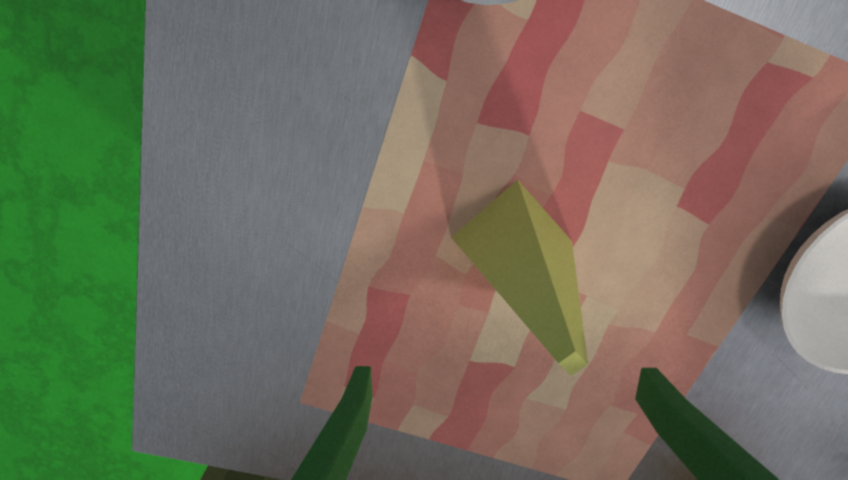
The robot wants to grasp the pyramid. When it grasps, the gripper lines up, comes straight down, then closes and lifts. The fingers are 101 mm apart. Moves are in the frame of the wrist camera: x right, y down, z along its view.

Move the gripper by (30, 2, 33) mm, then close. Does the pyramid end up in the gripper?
No.
